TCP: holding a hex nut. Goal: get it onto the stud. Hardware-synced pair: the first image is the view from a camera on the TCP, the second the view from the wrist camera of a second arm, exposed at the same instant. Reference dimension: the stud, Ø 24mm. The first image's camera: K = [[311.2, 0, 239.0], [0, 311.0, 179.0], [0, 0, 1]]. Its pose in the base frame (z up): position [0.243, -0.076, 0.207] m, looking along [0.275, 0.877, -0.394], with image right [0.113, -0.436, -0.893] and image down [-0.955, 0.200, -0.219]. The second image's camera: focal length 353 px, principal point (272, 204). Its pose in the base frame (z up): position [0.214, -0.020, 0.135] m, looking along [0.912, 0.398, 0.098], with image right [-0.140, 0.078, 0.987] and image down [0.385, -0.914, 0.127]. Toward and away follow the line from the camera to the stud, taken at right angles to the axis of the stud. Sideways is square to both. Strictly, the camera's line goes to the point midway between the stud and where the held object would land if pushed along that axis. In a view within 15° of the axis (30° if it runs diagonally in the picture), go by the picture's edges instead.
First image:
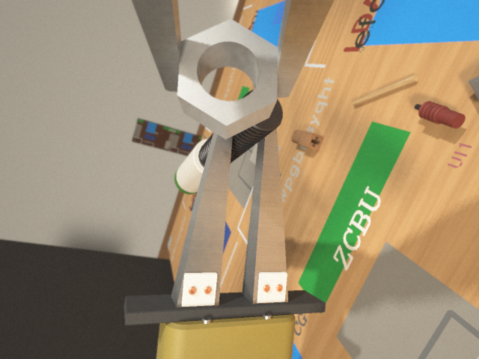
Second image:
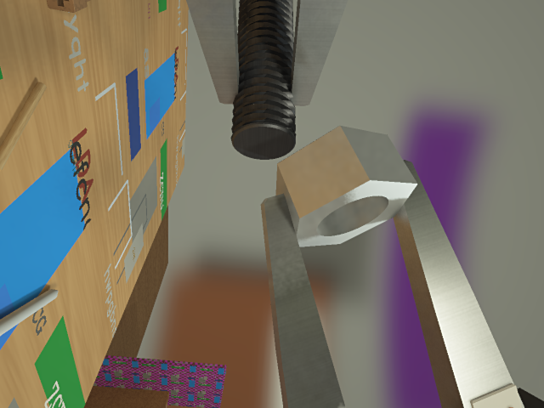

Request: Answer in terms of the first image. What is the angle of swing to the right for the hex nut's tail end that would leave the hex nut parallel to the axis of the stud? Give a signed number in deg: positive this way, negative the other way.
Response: 11
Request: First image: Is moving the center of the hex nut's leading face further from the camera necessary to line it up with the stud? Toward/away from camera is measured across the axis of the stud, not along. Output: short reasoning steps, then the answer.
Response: The first image: leading end at (227, 92), stud at (263, 109)
The second image: leading end at (328, 167), stud at (263, 144)
Let g be the gap along the axis, d the offset away from the first image's camera, and s the offset to the right in the first image
s ≈ -18.1 mm
In the first image it looks -6.8 mm out along the axis: 0.6 g + 0.8 d + 0.07 s = -6.8
In the second image it looks 7.6 mm out along the axis: 0.84 g + 0.43 d - 0.32 s = 7.6
Solving: g = 9.2 mm, d = -13.8 mm
So: Yes
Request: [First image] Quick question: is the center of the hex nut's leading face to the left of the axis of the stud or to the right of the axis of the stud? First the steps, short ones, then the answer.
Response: Leading end at (227, 92), stud at (263, 109)
Gap along the axis ≈ 9.2 mm
Pushed straight on, it lands at (221, 101)
Its miss has a component of 36.8 px to the left
Scale that way ≈ 2.04 px/mm
Offset = 36.8 / 2.04 = 18.0 mm
So: Left
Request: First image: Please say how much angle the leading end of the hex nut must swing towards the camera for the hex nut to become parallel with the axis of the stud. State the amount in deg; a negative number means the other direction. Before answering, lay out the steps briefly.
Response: Leading end at (227, 92)
20 mm back along its center line: (228, 71)
If it were straight, that would be at (244, 68)
The difference has a component of 11.1 px nearer to the camera
At about 2.05 px/mm, that's 11.1 / 2.05 = 5.4 mm
Its tail end leans asin(5.4 / 20) = 16° that way, so its leading end points further from the camera
So: 16
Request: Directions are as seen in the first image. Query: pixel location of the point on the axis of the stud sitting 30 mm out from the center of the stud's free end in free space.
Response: (295, 79)
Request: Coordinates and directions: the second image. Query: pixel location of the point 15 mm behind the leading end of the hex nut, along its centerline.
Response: (345, 203)
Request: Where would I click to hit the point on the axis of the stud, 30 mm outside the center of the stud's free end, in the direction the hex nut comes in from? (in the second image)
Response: (262, 223)
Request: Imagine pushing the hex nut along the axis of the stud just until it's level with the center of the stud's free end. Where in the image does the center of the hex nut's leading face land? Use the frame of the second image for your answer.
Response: (326, 145)
